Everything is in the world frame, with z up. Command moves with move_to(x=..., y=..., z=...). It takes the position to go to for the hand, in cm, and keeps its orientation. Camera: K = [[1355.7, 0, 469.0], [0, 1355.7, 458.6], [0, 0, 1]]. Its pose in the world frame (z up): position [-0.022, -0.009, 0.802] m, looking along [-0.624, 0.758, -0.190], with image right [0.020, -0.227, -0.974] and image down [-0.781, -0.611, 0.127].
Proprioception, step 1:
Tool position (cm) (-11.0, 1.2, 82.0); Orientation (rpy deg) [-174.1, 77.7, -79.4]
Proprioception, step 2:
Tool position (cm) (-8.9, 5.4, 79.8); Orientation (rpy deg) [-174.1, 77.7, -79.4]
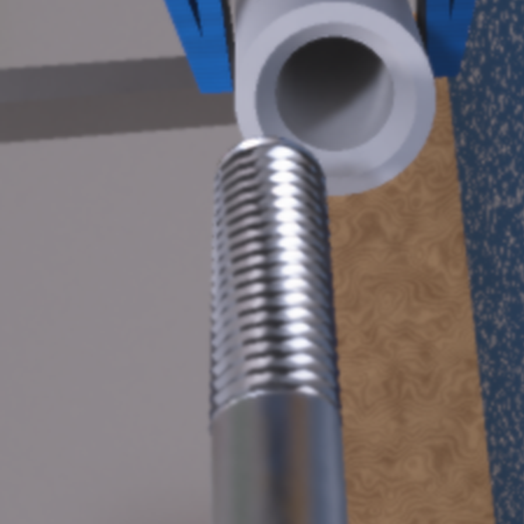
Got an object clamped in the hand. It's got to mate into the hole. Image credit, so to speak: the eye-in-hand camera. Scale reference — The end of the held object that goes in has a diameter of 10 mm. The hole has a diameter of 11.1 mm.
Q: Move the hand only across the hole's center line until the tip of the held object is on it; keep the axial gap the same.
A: move_to(x=-8.5, y=5.4, z=79.2)
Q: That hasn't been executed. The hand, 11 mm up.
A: move_to(x=-8.9, y=5.4, z=80.9)
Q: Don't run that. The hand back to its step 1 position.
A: move_to(x=-11.0, y=1.2, z=82.0)
